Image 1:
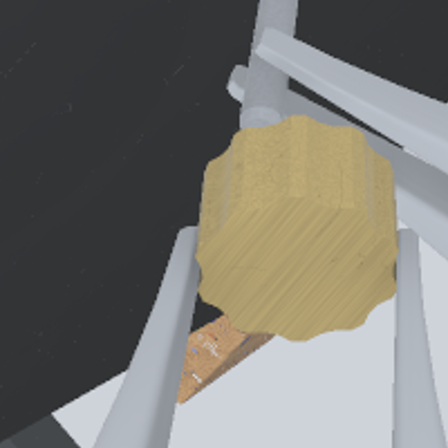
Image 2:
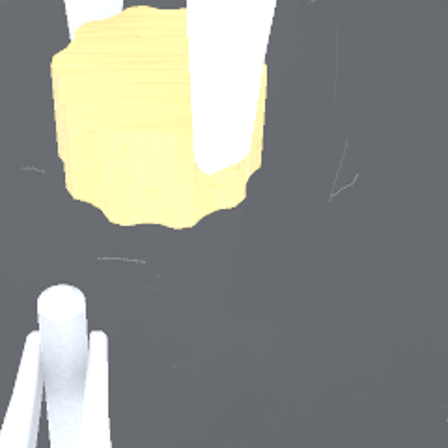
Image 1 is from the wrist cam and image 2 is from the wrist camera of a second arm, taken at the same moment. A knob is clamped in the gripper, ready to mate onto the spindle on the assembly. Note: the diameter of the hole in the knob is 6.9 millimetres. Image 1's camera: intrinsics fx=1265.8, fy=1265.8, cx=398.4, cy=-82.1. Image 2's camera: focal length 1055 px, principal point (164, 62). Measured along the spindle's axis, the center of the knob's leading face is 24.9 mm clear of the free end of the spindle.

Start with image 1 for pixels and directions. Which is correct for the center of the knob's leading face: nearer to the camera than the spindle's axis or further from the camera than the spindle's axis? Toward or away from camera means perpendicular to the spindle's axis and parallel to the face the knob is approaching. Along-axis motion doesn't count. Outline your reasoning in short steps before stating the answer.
Image 1: leading end at (299, 188), spindle at (260, 128)
Image 2: leading end at (159, 155), spindle at (60, 295)
Let g be the gap along the axis, d the offset away from image 1's camera, and s the offset to the right in image 1
s ≈ 6.4 mm
In image 1 it looks 6.8 mm out along the axis: 0.65 g + 0.76 d - 0.02 s = 6.8
In image 2 it looks 15.4 mm out along the axis: 0.69 g - 0.21 d - 0.69 s = 15.4
Solving: g = 25.0 mm, d = -12.3 mm
Answer: nearer

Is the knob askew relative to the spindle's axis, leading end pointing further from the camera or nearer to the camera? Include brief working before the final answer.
If it were straight, the knob would be seen about 43° from end-on
It's seen about 45° from end-on
Its tail end leans 45 - 43 = 2° further from the camera, so its leading end points nearer to the camera
Answer: nearer

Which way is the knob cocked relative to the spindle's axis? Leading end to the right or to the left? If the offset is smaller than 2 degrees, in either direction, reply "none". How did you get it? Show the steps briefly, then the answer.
Leading end at (299, 188)
10 mm back along its center line: (298, 247)
If it were straight, that would be at (294, 245)
The difference has a component of 4.8 px to the right
At about 8.24 px/mm, that's 4.8 / 8.24 = 0.6 mm
Its tail end leans asin(0.6 / 10) = 3° that way, so its leading end points to the left
Answer: left
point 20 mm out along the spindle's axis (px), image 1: (245, 224)
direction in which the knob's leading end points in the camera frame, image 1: [-0.05, -0.54, 0.84]
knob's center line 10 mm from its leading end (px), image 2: (159, 92)
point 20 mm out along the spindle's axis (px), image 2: (51, 182)
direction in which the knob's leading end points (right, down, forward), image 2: [0.00, 0.79, 0.61]
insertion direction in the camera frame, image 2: [0.00, 0.83, 0.56]
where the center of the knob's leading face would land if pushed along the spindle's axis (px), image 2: (160, 299)
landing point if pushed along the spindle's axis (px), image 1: (311, 70)

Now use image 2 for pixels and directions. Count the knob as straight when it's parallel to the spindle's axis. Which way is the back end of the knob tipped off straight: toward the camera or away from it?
The back end is tipped toward the camera.

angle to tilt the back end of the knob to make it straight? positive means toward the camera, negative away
-4°
